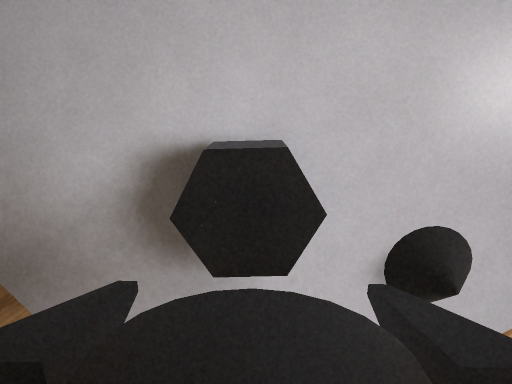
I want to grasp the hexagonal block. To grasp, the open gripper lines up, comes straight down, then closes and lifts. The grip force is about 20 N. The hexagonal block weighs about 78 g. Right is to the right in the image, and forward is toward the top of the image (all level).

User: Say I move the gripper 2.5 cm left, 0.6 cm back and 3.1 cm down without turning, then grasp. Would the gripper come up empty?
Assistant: Yes
